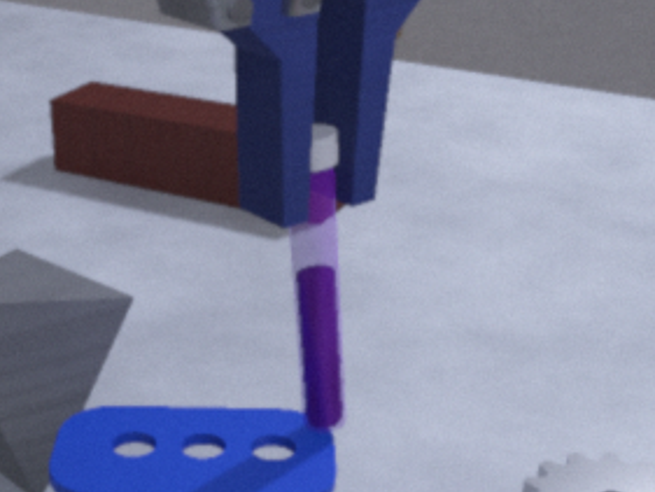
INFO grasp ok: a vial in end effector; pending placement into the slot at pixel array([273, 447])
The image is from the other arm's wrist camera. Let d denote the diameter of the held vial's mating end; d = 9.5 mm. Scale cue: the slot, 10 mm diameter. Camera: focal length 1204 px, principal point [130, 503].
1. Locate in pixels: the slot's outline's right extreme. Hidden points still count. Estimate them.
[296, 448]
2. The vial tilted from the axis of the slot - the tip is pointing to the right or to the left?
right
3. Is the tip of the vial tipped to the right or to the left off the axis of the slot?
right
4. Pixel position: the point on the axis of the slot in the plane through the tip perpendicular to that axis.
[273, 441]
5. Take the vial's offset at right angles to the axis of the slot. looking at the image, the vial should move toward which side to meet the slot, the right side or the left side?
the left side
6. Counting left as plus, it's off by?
-11.0 mm
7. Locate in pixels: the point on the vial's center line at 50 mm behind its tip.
[311, 204]
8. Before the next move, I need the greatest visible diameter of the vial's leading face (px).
39 px
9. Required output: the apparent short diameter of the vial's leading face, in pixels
18 px
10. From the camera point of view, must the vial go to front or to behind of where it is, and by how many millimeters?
To front, 8.3 mm
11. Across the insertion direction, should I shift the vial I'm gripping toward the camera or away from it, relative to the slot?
I should shift it toward the camera.
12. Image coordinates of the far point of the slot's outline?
[274, 435]
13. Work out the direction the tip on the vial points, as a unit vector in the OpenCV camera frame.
[0.14, 0.84, 0.52]
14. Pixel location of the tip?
[324, 423]
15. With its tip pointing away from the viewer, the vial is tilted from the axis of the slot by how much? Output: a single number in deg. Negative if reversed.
-3
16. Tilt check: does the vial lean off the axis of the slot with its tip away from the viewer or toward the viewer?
toward
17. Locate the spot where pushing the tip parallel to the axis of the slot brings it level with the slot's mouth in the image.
[324, 429]
